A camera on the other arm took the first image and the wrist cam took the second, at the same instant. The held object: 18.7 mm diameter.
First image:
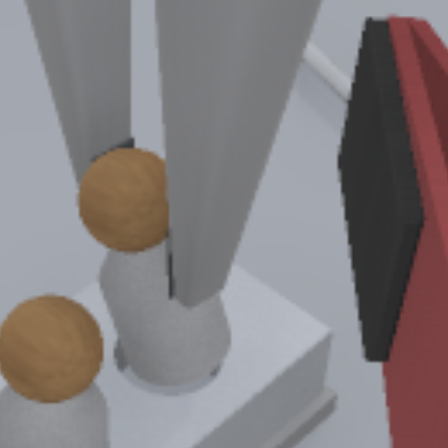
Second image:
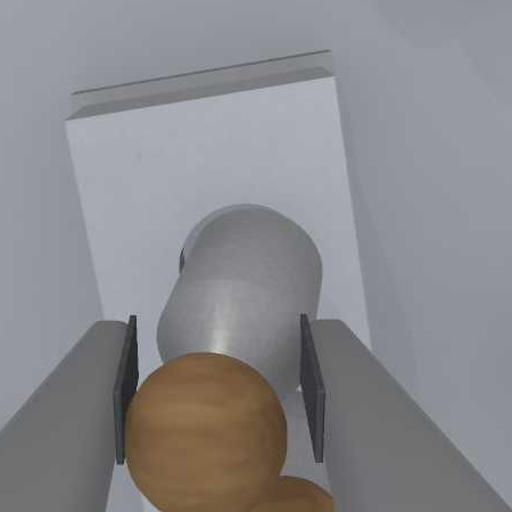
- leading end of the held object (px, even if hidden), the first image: (179, 346)
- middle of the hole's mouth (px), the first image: (168, 353)
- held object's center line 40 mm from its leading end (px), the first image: (122, 176)
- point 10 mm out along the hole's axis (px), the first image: (171, 314)
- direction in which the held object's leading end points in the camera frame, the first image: [0.23, 0.73, 0.65]
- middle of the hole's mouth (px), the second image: (245, 267)
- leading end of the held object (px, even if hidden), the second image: (256, 266)
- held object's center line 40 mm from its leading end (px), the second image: (194, 472)
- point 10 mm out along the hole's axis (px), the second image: (247, 292)
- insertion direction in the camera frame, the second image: [0.01, -0.21, 0.98]
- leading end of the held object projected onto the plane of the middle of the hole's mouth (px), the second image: (255, 261)
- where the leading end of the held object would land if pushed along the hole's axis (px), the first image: (178, 356)
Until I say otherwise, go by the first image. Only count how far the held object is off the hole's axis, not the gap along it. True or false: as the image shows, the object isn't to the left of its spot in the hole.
True
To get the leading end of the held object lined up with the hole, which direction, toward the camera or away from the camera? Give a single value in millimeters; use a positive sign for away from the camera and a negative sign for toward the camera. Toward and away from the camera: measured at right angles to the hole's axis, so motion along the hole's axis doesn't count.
0.5
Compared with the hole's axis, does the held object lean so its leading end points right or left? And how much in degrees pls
right, 16 degrees
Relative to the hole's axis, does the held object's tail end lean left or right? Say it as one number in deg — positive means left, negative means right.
16
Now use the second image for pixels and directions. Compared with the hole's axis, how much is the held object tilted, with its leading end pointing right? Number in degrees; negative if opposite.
12
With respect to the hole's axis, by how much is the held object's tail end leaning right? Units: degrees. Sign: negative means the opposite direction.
-12
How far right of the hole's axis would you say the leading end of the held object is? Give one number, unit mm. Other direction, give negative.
1.6
